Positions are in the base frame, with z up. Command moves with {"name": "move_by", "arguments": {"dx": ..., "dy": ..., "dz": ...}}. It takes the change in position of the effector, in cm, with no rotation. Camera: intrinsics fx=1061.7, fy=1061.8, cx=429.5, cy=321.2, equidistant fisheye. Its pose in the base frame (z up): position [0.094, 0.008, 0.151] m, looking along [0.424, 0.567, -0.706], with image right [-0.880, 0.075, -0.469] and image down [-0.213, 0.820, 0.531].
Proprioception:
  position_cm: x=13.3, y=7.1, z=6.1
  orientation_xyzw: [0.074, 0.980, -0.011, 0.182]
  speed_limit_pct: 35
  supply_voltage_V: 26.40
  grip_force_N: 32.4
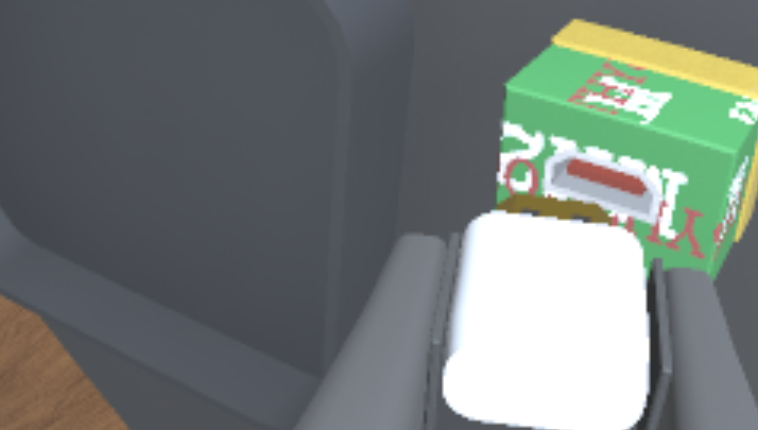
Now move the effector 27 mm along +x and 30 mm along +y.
{"name": "move_by", "arguments": {"dx": 2.7, "dy": 3.0, "dz": 0.0}}

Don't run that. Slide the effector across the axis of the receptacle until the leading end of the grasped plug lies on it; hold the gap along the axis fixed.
{"name": "move_by", "arguments": {"dx": 0.0, "dy": 0.4, "dz": 0.0}}
